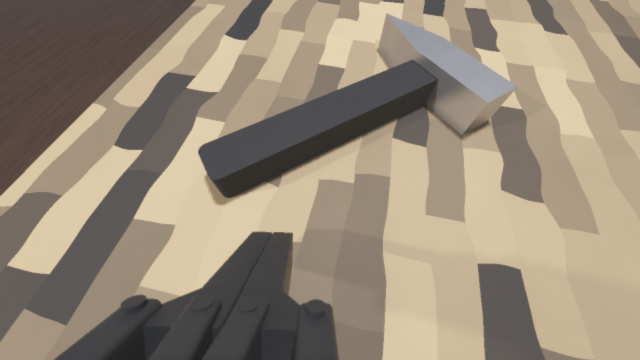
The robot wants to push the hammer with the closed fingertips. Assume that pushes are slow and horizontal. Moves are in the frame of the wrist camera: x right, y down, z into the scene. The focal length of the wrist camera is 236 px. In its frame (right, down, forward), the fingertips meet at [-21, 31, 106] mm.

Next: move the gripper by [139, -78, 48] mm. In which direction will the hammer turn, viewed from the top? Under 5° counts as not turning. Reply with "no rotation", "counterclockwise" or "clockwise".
counterclockwise

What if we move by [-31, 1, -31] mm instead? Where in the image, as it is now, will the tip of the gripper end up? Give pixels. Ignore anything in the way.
[155, 279]

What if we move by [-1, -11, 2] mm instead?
[270, 222]

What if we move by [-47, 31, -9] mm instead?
[154, 330]
